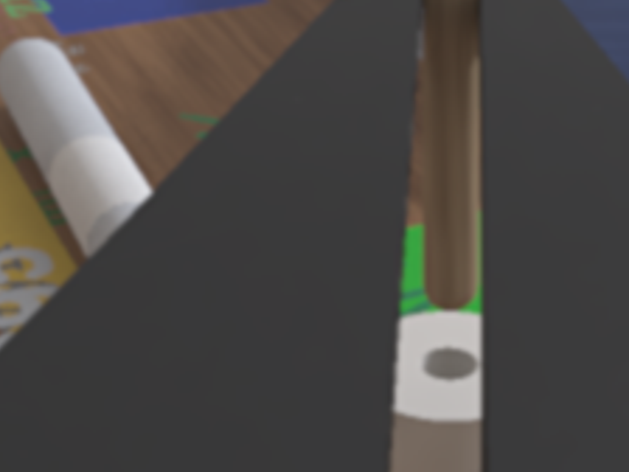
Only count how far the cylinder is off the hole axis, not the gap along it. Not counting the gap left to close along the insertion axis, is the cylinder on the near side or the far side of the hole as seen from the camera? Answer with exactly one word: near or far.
near
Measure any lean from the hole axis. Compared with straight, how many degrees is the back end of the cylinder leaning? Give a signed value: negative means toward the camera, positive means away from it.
+6°
